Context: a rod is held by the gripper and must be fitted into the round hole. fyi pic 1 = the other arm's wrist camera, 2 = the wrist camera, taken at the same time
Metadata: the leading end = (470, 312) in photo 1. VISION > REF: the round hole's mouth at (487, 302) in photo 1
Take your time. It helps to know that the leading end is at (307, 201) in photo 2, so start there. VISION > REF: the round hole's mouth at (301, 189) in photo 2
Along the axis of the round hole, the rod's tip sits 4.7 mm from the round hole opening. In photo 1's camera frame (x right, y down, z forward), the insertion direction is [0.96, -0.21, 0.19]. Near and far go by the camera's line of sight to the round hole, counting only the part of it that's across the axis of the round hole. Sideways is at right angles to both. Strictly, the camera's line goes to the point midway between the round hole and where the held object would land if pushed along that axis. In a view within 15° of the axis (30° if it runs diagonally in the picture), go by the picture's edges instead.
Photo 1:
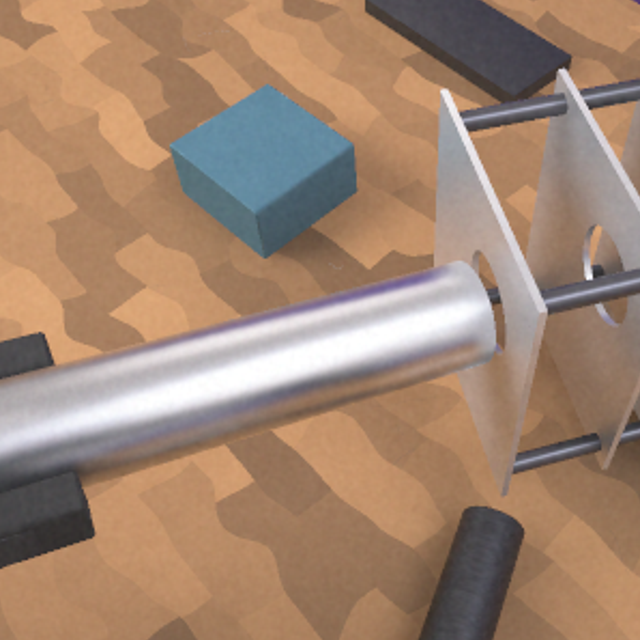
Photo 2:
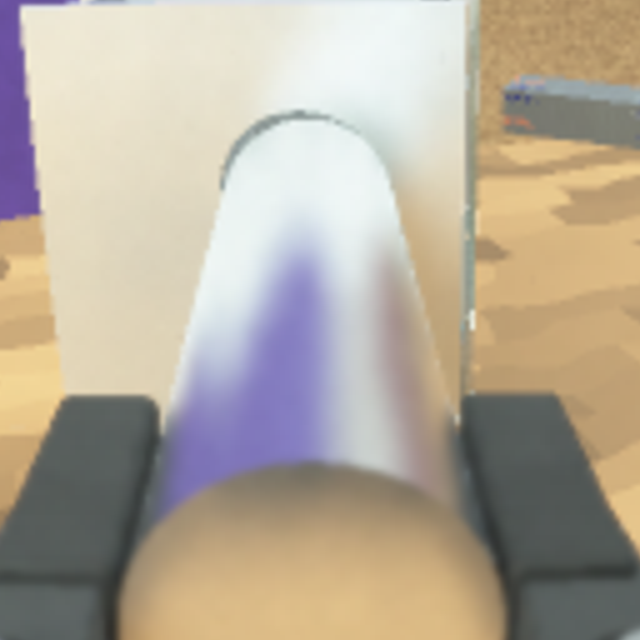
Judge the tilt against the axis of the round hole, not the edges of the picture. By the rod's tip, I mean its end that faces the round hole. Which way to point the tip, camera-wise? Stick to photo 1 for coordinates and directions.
Toward the camera.

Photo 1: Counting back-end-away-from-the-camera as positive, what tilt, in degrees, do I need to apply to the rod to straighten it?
10 degrees

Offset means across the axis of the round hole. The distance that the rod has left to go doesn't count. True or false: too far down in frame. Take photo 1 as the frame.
True

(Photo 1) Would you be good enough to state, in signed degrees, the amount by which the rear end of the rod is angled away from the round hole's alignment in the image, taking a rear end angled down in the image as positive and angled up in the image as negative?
+3°
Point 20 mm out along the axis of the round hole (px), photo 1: (401, 322)
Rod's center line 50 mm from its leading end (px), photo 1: (249, 375)
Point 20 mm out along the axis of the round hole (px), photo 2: (280, 242)
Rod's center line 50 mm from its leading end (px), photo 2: (308, 314)
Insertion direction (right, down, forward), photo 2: [0.13, -0.46, 0.88]
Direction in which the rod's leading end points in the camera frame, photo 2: [-0.01, -0.34, 0.94]
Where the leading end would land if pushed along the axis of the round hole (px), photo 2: (312, 190)
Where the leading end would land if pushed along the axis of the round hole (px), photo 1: (490, 308)
